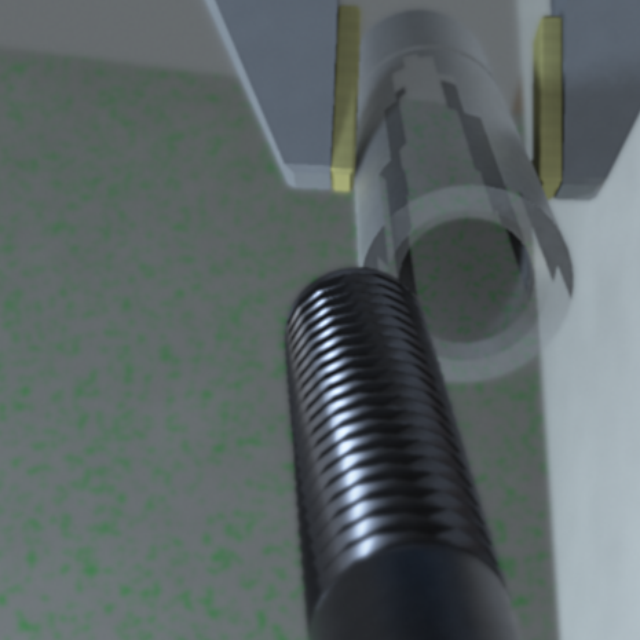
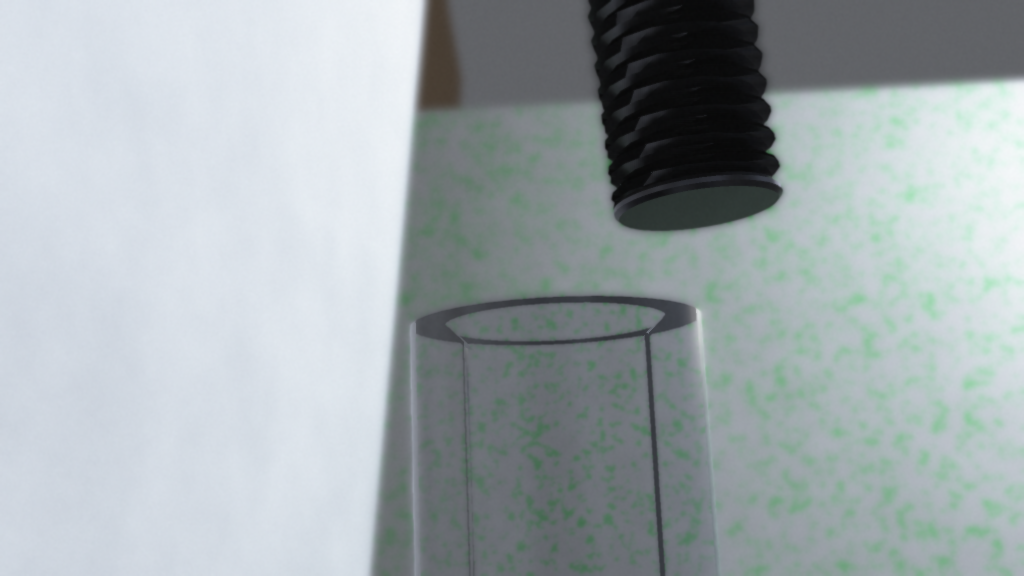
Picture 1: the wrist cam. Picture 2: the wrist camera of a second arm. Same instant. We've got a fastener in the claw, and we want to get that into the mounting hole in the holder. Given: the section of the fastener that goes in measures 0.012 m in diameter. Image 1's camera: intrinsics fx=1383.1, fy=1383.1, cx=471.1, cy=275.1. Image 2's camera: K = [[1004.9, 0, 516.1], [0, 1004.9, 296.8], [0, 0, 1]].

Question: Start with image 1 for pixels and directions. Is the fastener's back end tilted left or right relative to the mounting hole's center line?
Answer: right
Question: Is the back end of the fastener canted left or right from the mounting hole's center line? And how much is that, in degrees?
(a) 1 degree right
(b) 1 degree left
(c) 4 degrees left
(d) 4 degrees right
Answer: d
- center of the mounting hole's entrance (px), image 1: (467, 286)
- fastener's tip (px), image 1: (354, 329)
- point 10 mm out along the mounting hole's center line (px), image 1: (479, 335)
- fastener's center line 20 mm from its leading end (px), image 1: (377, 449)
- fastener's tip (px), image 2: (698, 210)
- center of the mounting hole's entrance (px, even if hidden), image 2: (554, 323)
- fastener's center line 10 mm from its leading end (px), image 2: (679, 73)
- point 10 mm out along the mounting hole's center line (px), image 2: (548, 178)
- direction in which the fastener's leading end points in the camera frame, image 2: [0.10, 0.98, -0.18]
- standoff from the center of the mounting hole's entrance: 7.6 mm
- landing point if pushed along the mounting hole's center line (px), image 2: (706, 319)
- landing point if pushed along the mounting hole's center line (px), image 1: (352, 292)
